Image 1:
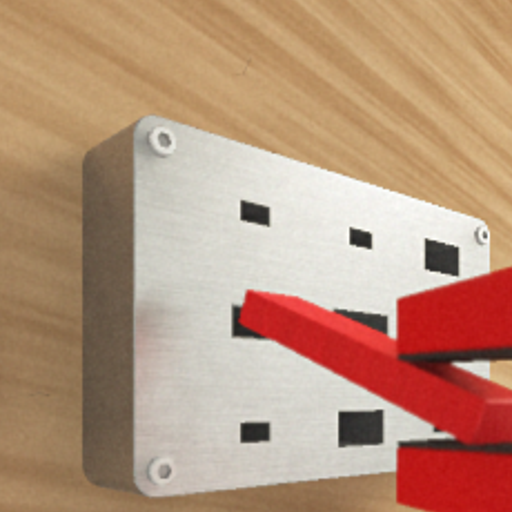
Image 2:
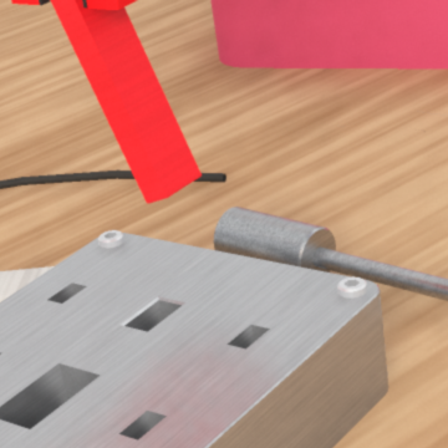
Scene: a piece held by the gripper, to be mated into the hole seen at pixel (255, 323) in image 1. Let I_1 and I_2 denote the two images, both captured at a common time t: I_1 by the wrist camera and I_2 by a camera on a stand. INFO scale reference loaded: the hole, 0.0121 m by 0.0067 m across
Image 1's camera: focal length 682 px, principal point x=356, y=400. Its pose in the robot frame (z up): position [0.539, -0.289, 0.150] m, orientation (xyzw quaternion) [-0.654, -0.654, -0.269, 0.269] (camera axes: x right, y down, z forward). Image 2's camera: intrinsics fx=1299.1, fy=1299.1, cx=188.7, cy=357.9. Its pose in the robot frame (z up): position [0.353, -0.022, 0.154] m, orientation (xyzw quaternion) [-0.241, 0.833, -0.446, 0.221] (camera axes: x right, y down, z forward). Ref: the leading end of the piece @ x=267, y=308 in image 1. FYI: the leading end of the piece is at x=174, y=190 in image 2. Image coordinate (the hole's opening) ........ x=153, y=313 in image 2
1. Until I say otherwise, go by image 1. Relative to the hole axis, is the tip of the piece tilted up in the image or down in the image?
Up
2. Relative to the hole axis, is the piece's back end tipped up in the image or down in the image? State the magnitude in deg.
Down, 21°
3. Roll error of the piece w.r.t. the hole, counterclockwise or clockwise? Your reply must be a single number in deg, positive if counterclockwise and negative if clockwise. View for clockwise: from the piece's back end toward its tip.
0
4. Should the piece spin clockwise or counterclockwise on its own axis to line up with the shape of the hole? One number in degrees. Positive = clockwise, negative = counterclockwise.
0
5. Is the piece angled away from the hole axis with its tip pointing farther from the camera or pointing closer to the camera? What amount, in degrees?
Farther, 5°
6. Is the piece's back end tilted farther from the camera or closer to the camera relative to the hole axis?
Closer
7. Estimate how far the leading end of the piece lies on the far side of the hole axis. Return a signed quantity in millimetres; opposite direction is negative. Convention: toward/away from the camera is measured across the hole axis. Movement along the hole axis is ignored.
-14
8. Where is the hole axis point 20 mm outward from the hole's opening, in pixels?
x=314, y=315
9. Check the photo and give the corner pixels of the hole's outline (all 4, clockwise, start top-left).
x=233, y=305, x=276, y=310, x=276, y=339, x=233, y=335
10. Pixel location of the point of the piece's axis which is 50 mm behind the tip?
x=467, y=404
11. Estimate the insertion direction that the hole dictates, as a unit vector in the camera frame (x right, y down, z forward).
[-0.70, 0.00, 0.71]
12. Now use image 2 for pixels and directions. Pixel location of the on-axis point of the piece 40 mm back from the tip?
x=90, y=10
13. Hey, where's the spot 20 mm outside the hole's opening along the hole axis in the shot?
x=136, y=228
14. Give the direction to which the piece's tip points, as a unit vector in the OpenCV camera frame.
[0.42, 0.87, 0.25]
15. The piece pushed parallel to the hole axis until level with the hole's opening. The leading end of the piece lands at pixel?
x=191, y=284
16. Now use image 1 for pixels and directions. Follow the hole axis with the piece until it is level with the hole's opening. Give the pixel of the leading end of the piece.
x=203, y=318
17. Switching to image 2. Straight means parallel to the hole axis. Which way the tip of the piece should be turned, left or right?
It should be turned to the left.
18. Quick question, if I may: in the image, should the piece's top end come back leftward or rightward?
It should come back 15° rightward.
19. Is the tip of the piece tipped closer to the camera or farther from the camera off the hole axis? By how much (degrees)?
Closer, 15°
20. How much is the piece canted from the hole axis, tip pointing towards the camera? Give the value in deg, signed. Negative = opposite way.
15
